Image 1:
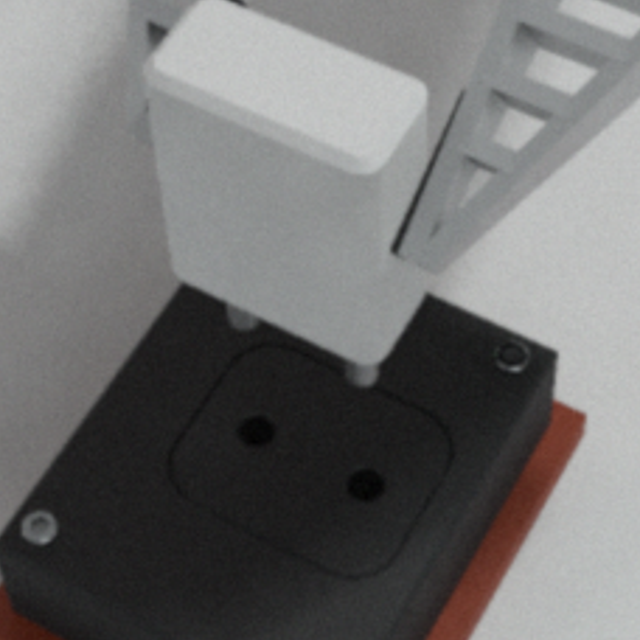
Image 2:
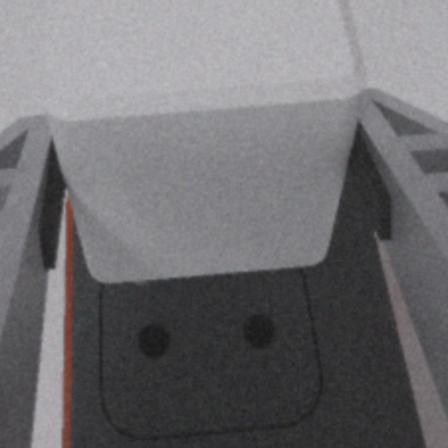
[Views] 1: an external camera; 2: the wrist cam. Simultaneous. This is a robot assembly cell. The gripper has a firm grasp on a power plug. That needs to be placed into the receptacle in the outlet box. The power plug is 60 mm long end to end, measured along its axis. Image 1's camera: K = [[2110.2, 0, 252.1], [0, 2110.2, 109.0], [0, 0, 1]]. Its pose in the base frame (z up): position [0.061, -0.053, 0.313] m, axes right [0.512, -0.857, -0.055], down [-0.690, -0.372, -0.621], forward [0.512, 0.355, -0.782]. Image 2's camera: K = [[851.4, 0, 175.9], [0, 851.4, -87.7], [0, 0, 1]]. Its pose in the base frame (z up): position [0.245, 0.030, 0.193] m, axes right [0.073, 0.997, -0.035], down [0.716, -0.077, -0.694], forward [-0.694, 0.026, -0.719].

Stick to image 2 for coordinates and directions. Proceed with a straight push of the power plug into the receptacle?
Yes. It's lined up and straight, so push it straight in.
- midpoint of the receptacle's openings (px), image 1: [310, 456]
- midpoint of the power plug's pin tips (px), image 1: [302, 346]
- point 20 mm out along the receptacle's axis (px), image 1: [305, 388]
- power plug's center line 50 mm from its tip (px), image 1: [287, 126]
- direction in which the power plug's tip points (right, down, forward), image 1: [0.06, 0.62, 0.78]
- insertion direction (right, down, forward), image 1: [0.05, 0.62, 0.78]
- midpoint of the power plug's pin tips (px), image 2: [205, 266]
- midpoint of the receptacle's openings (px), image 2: [207, 335]
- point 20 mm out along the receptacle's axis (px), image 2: [206, 293]
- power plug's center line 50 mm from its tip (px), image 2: [201, 87]
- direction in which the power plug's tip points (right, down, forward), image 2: [0.03, 0.69, 0.72]
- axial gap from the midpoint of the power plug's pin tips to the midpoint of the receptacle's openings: 31.3 mm
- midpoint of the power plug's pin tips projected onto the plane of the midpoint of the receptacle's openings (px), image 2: [207, 335]
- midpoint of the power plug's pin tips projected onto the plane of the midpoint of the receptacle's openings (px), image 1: [310, 456]
